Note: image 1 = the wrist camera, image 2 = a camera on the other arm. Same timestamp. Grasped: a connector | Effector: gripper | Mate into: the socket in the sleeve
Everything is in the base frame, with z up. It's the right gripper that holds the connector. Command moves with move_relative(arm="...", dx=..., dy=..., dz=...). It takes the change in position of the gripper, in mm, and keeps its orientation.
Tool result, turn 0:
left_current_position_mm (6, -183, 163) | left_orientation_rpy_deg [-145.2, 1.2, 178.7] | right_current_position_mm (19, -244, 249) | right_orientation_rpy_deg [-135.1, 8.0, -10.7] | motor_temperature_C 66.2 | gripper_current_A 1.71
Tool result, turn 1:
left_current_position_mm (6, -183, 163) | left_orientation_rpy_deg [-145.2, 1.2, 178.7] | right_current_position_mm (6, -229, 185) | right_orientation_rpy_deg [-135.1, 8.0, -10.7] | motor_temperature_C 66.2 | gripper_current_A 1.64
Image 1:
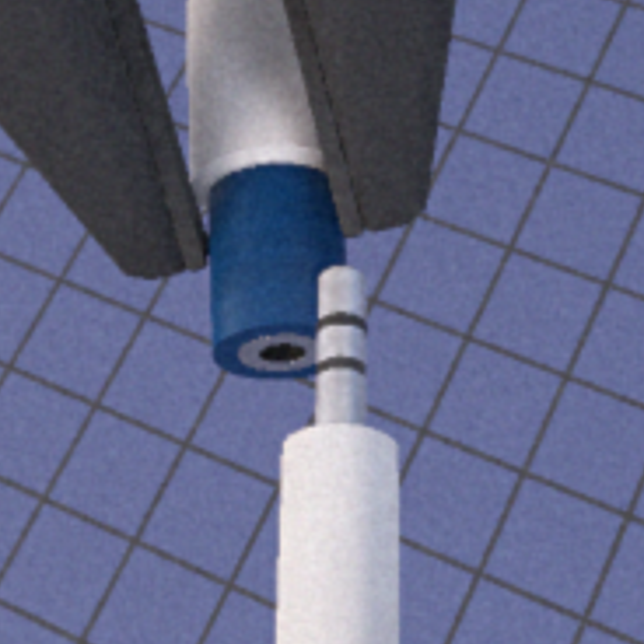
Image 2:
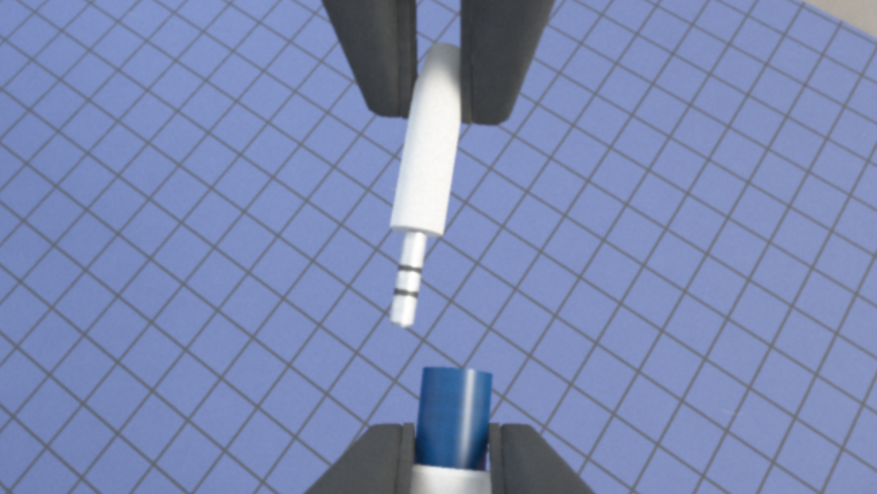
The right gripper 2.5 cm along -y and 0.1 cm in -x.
move_relative(arm="right", dx=-1, dy=-25, dz=0)
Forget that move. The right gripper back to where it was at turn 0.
move_relative(arm="right", dx=13, dy=-15, dz=64)
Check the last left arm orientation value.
[-145.2, 1.2, 178.7]
